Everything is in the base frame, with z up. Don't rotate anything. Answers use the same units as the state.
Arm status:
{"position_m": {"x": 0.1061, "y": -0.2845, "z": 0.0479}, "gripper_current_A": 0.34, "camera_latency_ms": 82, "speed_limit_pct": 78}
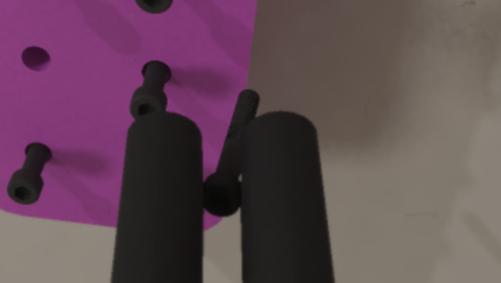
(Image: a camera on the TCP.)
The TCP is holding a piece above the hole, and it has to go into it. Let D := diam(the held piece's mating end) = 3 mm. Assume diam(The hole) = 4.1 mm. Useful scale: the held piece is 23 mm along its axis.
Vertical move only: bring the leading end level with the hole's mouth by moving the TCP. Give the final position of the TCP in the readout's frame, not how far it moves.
{"x": 0.1061, "y": -0.2845, "z": 0.0462}

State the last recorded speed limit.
78%

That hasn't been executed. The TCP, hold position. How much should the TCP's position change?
{"x": 0.0000, "y": 0.0000, "z": 0.0000}
